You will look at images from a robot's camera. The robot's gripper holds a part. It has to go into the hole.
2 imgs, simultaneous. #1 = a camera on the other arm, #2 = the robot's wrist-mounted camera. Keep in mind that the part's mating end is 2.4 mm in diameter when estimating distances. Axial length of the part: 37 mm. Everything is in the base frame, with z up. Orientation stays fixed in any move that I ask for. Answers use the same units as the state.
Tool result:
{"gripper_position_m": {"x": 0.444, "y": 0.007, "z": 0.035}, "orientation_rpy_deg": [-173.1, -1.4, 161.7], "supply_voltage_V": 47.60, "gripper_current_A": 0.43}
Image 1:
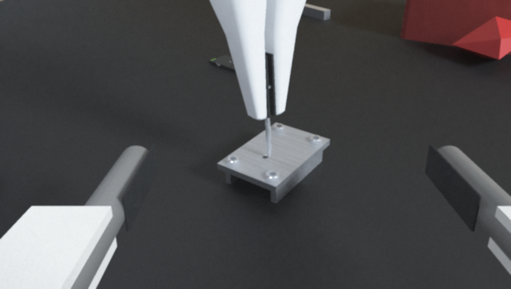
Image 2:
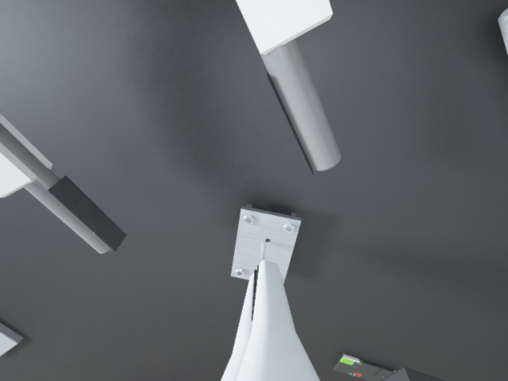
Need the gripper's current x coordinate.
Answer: 0.444 m

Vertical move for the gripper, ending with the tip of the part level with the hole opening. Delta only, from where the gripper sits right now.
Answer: {"x": 0.000, "y": 0.000, "z": 0.000}
